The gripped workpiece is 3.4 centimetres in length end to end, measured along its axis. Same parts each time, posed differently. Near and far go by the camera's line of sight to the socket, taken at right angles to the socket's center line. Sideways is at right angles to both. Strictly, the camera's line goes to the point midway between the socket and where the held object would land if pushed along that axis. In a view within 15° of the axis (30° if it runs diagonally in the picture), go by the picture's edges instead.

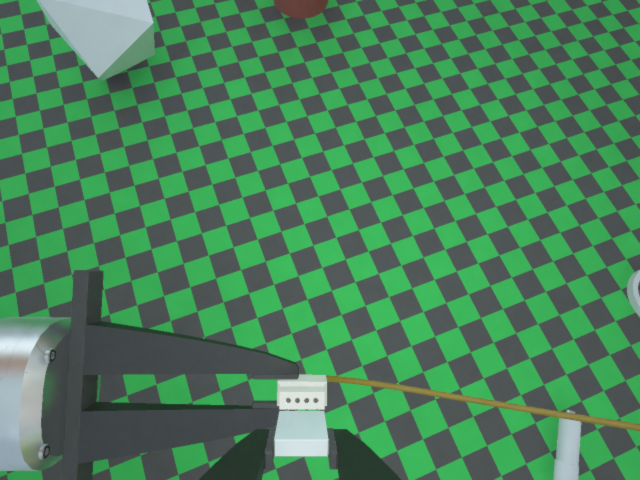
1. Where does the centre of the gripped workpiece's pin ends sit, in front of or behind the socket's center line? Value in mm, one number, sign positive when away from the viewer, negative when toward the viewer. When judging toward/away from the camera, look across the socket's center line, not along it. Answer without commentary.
0.0

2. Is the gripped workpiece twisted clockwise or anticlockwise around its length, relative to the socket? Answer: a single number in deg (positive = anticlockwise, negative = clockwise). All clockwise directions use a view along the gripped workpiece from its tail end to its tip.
0

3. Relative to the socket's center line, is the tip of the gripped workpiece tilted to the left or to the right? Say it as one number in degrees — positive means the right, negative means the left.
0

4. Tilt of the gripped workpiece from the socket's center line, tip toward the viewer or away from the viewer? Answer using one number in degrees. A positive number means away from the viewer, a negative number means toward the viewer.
0

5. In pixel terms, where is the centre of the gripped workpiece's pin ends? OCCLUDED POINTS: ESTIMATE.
[301, 410]

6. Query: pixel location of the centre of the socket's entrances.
[302, 400]

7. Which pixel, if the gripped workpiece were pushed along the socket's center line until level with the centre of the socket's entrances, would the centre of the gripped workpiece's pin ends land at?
[302, 400]

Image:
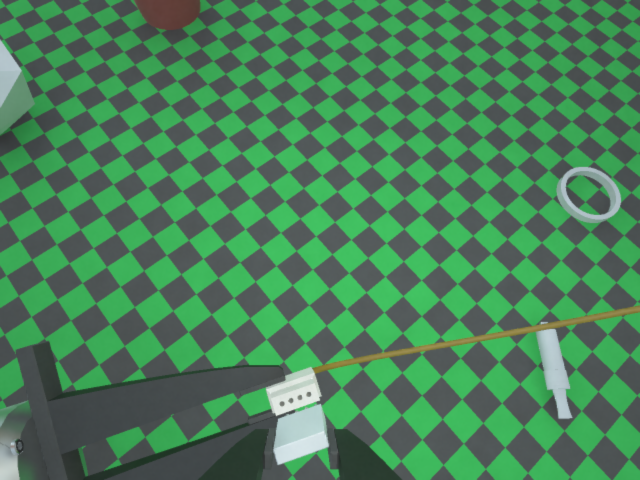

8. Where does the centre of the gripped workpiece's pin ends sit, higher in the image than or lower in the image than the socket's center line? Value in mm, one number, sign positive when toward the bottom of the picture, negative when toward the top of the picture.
+1.7

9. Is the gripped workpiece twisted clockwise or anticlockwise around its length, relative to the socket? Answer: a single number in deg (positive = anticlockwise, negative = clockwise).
+1

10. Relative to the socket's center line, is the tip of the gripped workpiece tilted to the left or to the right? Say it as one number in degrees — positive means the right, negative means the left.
+5

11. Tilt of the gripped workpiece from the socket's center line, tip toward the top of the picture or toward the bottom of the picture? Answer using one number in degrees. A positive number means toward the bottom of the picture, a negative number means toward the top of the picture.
-1

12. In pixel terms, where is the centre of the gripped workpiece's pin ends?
[301, 410]

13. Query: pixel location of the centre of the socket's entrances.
[295, 399]

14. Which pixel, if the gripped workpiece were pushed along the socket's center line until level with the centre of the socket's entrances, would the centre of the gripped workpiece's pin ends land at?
[299, 403]

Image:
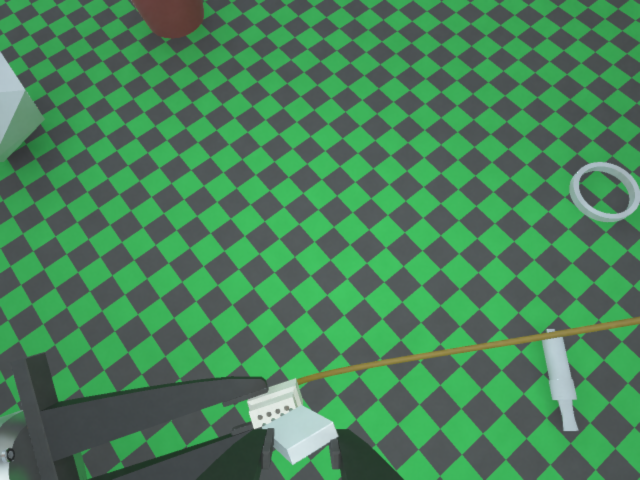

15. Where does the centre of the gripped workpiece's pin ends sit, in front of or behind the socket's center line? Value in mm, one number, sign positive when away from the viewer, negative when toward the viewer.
-2.5

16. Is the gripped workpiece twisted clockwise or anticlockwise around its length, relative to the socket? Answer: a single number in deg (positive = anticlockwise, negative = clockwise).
+4

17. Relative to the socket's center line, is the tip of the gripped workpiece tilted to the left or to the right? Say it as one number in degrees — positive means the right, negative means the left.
-19

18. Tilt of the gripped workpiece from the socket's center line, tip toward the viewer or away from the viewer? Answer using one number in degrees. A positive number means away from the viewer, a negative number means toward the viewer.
+9

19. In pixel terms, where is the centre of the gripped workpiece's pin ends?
[277, 417]

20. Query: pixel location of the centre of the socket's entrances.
[273, 413]

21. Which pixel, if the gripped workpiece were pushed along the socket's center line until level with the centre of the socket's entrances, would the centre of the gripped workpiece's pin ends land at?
[279, 407]

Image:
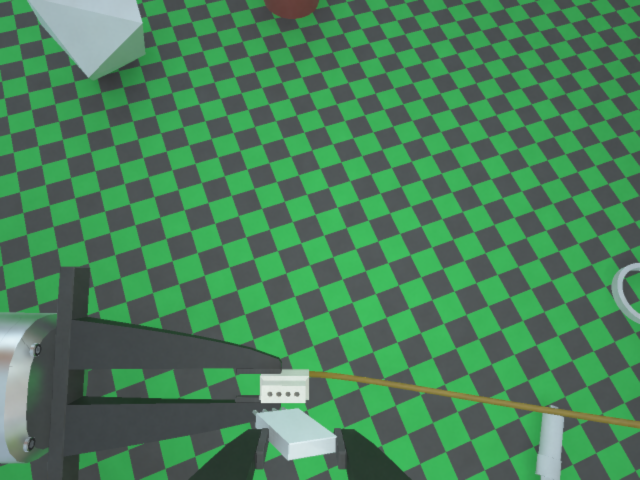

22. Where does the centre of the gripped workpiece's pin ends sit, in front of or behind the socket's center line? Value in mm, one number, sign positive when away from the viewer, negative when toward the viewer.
+1.5

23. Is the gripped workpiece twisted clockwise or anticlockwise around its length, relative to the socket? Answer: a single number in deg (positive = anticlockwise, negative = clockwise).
-2

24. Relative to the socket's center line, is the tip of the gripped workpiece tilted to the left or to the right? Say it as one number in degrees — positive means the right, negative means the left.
-26

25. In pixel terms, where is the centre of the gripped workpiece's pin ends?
[268, 410]

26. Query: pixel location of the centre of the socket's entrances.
[283, 394]

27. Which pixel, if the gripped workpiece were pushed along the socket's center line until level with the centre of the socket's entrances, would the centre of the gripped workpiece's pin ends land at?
[272, 396]

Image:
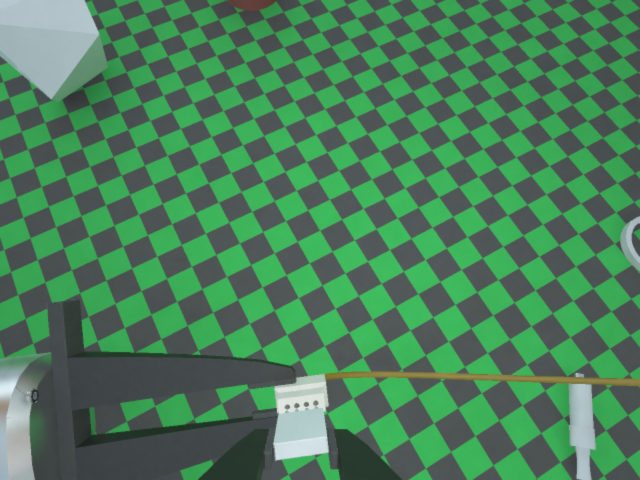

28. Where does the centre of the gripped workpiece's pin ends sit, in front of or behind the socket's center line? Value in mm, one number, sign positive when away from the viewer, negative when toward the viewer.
-0.1

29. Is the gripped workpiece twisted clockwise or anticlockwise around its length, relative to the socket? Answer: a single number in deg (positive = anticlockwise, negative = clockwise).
0

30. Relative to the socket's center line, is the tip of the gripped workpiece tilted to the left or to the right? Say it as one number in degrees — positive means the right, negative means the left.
0

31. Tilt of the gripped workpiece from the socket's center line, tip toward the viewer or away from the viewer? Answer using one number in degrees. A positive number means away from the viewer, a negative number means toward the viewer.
0

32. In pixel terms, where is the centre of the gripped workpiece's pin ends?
[301, 410]

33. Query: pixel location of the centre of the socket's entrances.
[301, 405]

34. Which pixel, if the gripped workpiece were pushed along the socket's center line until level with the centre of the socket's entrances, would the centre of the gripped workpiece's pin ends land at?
[301, 405]

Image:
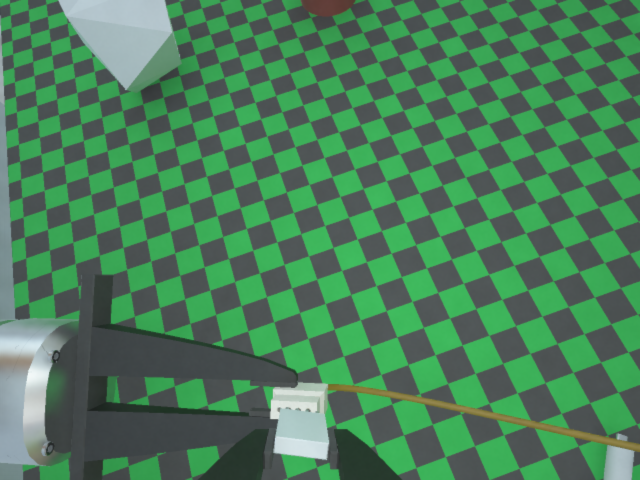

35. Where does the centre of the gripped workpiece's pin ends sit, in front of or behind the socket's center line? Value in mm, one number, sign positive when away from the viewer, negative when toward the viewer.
-3.2

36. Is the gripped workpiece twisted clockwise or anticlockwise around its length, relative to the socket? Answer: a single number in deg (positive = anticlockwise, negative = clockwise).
-7

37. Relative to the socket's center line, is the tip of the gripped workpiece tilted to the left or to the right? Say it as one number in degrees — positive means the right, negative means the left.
-8

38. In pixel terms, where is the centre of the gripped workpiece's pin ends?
[301, 410]

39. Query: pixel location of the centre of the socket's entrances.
[293, 410]

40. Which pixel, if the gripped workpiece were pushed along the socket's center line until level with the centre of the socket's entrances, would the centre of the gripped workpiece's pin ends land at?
[303, 406]

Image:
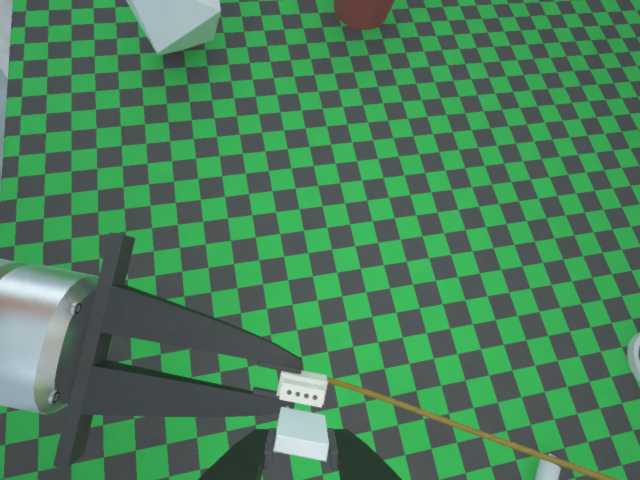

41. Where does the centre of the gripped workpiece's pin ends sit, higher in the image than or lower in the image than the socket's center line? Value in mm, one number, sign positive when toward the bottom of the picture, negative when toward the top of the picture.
+0.2

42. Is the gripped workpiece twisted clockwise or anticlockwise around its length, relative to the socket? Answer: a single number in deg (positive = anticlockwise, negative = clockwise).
0

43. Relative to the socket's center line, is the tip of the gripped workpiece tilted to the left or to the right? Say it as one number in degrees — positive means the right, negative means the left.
0

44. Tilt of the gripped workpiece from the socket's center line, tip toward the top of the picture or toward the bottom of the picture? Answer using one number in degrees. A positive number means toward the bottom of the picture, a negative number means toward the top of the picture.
0

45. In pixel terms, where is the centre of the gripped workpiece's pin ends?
[301, 410]

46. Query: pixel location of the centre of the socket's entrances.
[302, 395]

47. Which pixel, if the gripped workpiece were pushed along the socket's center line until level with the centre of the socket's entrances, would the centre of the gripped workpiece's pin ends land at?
[301, 395]

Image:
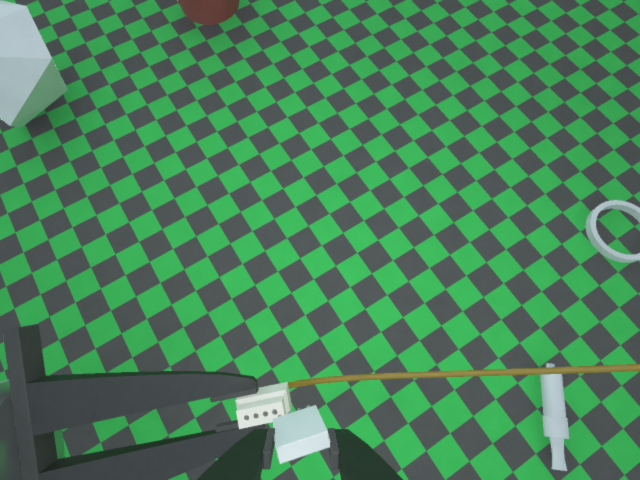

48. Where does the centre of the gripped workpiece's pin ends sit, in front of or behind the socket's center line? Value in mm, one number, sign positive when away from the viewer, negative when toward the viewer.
-5.6

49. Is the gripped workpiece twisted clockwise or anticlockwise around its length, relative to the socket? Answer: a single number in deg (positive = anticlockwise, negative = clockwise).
+4

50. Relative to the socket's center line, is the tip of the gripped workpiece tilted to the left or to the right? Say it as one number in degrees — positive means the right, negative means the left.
-6

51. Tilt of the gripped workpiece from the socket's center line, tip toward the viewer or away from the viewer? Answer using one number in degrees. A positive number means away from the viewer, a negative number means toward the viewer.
+2

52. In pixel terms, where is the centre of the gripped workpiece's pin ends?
[294, 411]

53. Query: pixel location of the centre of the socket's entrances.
[260, 415]

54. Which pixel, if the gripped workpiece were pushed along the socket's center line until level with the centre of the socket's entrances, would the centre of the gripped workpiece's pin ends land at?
[294, 405]
